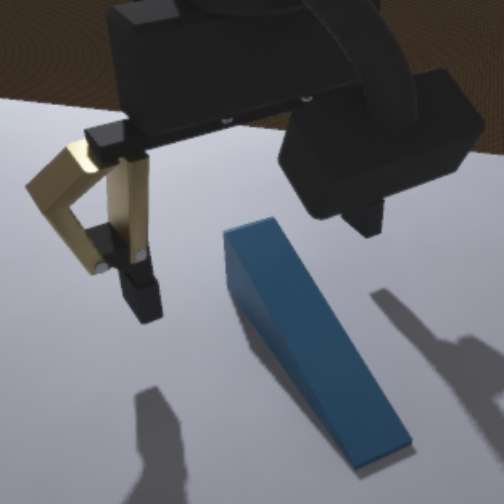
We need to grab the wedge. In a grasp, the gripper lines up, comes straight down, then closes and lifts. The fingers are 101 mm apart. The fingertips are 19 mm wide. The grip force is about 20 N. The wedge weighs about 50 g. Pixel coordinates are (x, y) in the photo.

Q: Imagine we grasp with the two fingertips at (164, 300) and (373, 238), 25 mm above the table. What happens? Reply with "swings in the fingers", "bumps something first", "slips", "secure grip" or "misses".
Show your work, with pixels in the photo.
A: Way in: clear.
The fingers overlap it by 5 mm from their tips.
Width at the pads: 25 mm
Once gripped, the pads press on it head-on.
Weight: about 50 g
Center of mass: (291, 314), 18 mm horizontally from the middle of where it's gripped
The pads can hold that.
Answer: secure grip
